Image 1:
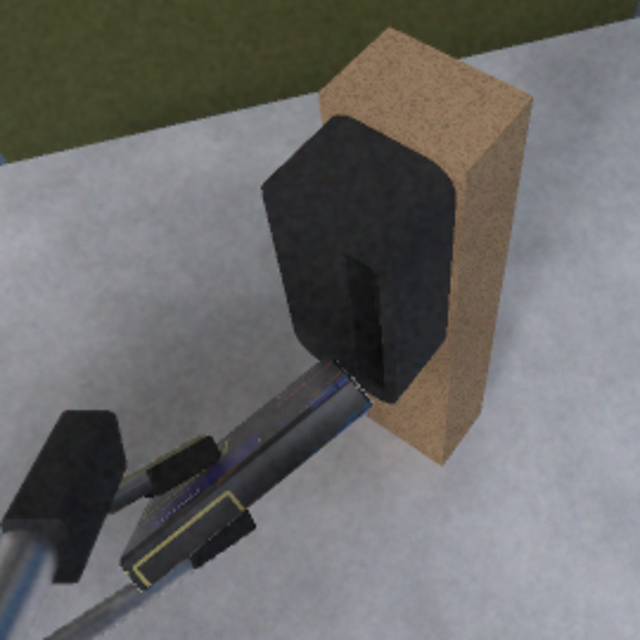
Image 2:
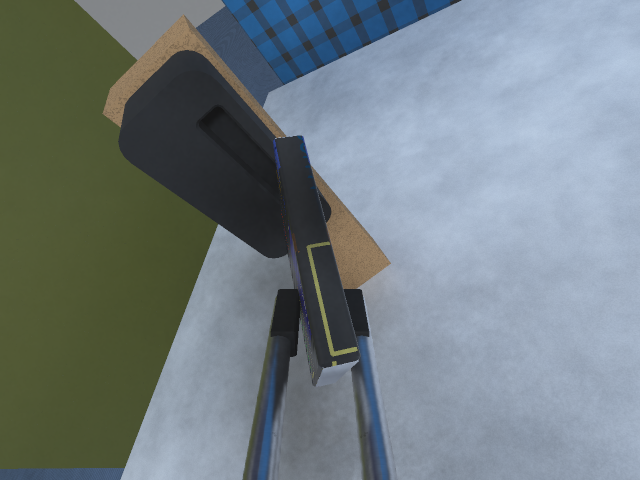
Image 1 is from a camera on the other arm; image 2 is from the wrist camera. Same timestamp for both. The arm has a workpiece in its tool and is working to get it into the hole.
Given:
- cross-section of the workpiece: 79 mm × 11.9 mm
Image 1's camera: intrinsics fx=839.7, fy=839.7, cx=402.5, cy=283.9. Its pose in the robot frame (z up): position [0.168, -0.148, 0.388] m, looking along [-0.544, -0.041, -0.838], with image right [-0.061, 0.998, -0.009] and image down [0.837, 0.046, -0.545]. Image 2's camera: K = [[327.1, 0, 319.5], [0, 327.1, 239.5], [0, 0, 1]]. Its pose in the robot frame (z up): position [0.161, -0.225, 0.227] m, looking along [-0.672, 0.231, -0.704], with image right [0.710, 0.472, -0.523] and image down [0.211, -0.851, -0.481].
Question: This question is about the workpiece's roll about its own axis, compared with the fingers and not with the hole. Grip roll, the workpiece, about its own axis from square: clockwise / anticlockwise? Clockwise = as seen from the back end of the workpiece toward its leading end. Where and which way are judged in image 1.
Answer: clockwise
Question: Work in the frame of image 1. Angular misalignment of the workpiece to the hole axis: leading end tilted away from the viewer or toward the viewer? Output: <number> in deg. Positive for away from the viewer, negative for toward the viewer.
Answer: -18
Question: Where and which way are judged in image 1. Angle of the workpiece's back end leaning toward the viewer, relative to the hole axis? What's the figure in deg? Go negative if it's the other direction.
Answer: -18
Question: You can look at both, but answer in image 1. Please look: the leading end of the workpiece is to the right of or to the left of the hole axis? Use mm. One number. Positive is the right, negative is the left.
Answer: 6.1
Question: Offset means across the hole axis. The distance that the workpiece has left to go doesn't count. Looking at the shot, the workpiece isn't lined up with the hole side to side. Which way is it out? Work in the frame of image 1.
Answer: Right
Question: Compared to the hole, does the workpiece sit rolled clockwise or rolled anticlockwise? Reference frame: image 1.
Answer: clockwise
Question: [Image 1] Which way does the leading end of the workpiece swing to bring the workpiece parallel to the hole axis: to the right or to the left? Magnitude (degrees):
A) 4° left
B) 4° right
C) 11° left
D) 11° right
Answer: C
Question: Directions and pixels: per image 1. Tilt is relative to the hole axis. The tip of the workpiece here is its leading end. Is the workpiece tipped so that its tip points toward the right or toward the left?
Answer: Its tip points toward the right.
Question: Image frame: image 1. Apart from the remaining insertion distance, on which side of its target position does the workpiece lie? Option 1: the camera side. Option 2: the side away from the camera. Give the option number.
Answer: 2
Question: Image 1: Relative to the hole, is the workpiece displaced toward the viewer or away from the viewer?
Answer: Away from the viewer
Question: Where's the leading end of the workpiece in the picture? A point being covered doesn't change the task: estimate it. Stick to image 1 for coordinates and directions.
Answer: (349, 375)
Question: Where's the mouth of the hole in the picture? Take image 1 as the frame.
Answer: (364, 329)
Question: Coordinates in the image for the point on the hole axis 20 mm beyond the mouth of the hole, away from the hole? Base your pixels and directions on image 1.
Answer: (328, 372)
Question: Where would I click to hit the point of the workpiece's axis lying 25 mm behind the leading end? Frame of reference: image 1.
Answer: (290, 422)
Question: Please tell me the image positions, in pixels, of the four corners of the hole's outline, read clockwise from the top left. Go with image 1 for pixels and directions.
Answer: (342, 253), (375, 273), (383, 390), (356, 373)
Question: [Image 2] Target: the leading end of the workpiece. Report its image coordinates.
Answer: (291, 195)
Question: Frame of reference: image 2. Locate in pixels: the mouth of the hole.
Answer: (268, 175)
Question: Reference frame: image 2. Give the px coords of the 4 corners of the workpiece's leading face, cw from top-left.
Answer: (274, 137), (300, 133), (302, 232), (285, 235)
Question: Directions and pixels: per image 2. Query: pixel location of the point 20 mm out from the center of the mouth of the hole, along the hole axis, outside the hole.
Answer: (279, 197)
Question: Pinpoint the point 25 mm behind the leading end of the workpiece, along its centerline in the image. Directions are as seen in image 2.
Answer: (301, 240)
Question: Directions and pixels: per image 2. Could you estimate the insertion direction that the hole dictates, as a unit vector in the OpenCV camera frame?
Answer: [-0.35, -0.63, 0.69]
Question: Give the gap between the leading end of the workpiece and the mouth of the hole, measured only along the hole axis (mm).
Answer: 14.0
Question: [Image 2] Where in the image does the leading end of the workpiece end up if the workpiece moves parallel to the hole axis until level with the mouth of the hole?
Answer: (283, 180)
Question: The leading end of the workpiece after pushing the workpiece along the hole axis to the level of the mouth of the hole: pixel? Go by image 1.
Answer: (374, 346)
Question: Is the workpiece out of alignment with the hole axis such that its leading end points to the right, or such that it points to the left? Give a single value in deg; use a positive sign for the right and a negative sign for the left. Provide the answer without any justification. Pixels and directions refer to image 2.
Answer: 13
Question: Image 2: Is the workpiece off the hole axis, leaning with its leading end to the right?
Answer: yes
